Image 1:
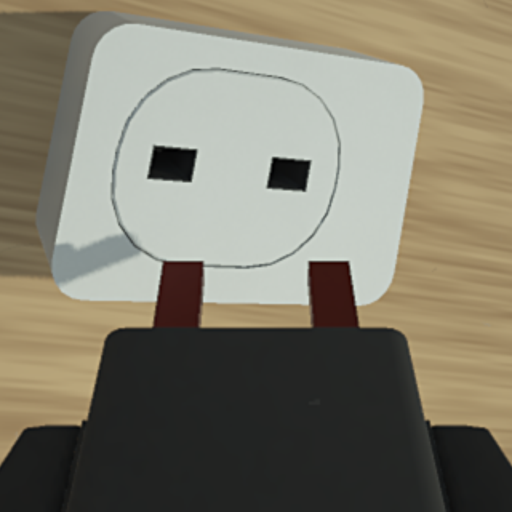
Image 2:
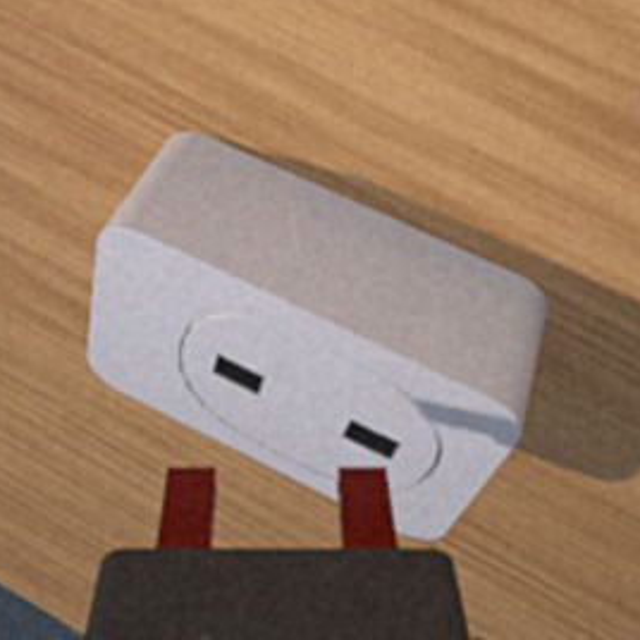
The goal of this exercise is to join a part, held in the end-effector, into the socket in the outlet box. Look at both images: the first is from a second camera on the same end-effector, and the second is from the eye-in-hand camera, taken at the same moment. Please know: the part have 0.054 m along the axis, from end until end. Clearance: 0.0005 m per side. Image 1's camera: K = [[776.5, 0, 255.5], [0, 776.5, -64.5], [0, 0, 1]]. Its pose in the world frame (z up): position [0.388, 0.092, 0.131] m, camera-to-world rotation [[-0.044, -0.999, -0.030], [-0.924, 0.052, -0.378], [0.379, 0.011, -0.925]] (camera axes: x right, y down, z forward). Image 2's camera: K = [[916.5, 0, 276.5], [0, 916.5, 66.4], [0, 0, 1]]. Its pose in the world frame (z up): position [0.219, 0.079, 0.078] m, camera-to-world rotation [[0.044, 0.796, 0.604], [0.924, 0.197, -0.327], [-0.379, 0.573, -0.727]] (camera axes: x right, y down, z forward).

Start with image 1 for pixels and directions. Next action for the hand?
Swing the part's back end 21 degrees to the right and 19 degrees toward the top of the picture, pivoting on its leading end. Roll it 15 degrees clockwise, as seen from its back end. Shift the part 2.4 mm to the right and 10.2 mm toward the top of the picture. Then push it straight in.
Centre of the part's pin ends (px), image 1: (256, 268)
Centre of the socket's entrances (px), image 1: (232, 169)
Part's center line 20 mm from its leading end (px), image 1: (256, 383)
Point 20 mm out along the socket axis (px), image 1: (279, 207)
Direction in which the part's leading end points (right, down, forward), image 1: [0.00, -0.33, 0.94]
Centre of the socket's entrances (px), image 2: (303, 406)
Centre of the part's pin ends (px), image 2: (277, 476)
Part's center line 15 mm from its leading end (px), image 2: (277, 574)
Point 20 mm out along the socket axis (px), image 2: (250, 531)
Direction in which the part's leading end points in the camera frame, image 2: [0.00, -0.33, 0.94]
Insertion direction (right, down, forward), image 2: [0.38, -0.57, 0.73]
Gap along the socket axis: 16.5 mm
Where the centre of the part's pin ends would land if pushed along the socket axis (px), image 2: (320, 373)
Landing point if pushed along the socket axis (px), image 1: (219, 229)
